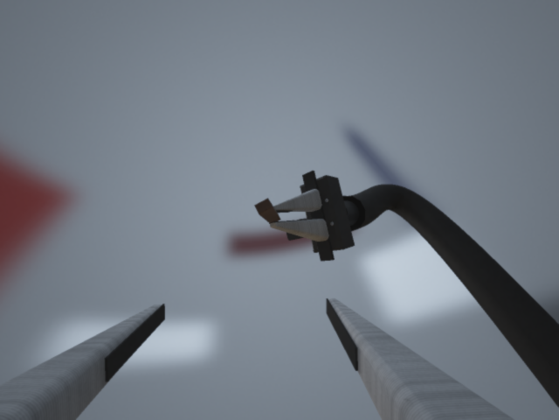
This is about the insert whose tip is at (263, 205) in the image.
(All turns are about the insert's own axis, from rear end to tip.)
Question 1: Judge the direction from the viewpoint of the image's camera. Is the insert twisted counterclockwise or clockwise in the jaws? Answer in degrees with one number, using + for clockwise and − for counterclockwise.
-16.9
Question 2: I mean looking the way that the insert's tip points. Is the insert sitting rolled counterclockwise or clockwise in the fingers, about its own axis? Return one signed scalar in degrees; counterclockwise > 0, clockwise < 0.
-16.9
